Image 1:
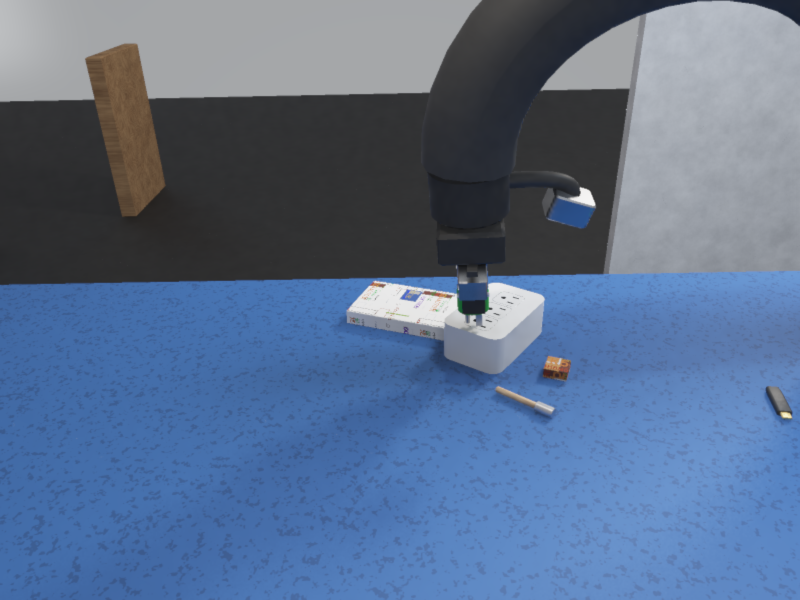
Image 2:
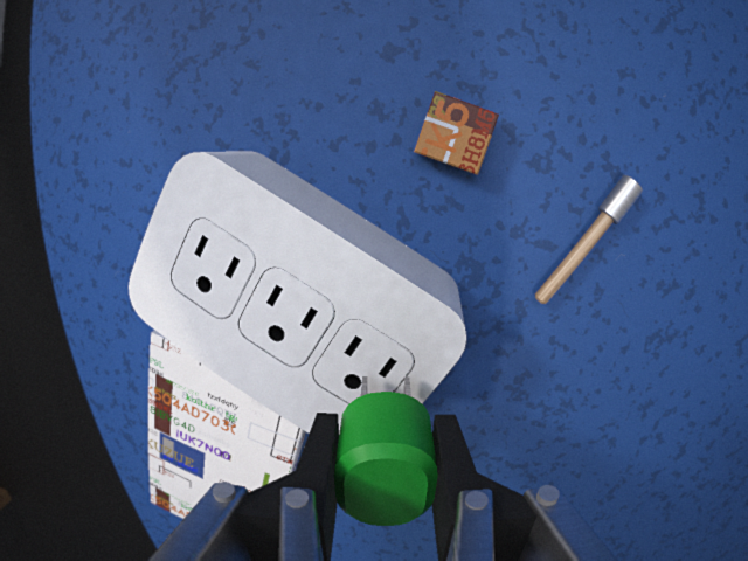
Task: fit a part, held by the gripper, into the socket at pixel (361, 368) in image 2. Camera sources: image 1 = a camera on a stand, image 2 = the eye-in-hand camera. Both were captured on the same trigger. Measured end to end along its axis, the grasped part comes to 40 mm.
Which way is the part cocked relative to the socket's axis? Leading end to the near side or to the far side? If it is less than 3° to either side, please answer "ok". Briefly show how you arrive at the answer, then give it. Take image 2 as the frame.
Leading end at [385, 397]
30 mm back along its center line: [385, 466]
If it were straight, that would be at [372, 459]
The difference has a component of 3.8 px to the far side
At about 2.89 px/mm, that's 3.8 / 2.89 = 1.3 mm
Its rear end leans asin(1.3 / 30) = 2° that way, so its leading end points to the near side
So: ok
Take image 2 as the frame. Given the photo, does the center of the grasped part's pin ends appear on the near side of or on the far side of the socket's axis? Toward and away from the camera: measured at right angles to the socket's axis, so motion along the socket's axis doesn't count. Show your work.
Image 2: leading end at [385, 397], socket at [361, 368]
Image 1: leading end at [473, 322], socket at [481, 322]
Let g be the gap along the axis, d the offset away from image 2's camera, and s the offset to the right in image 2
s ≈ 9.4 mm
In image 2 it looks 6.4 mm out along the axis: 0.5 g + 0.87 d - 0.06 s = 6.4
In image 1 it looks -0.4 mm out along the axis: 0.86 g + 0.08 d - 0.5 s = -0.4
Solving: g = 4.5 mm, d = 5.4 mm
So: far side
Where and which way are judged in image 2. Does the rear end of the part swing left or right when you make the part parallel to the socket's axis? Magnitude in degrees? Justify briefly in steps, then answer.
Leading end at [385, 397]
30 mm back along its center line: [385, 466]
If it were straight, that would be at [372, 459]
The difference has a component of 14.4 px right
At about 3.95 px/mm, that's 14.4 / 3.95 = 3.6 mm
Its rear end leans asin(3.6 / 30) = 7° that way, so its leading end points left
So: left, 7°
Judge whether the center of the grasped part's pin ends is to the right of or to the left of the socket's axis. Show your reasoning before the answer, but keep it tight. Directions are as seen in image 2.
Leading end at [385, 397], socket at [361, 368]
Gap along the axis ≈ 4.5 mm
Pushed straight in, it lands at [386, 390]
Its miss has a component of 29.6 px right
Scale that way ≈ 3.15 px/mm
Offset = 29.6 / 3.15 = 9.4 mm
So: right
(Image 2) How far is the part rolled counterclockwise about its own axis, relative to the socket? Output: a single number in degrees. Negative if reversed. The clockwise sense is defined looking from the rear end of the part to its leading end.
31
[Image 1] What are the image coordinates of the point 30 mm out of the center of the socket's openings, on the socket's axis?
[482, 295]
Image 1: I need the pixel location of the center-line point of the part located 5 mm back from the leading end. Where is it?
[473, 318]
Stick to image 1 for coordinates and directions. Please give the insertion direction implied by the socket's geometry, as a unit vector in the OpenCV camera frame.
[0.02, 0.88, 0.48]
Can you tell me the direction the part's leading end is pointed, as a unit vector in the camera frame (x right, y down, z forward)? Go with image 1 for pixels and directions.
[0.10, 0.82, 0.56]
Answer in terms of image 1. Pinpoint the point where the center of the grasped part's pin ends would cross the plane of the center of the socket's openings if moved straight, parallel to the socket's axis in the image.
[473, 326]
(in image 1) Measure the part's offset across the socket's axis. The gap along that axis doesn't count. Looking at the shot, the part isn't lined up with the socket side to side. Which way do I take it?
Right
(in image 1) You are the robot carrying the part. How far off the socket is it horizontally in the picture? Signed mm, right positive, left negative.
-7.0 mm
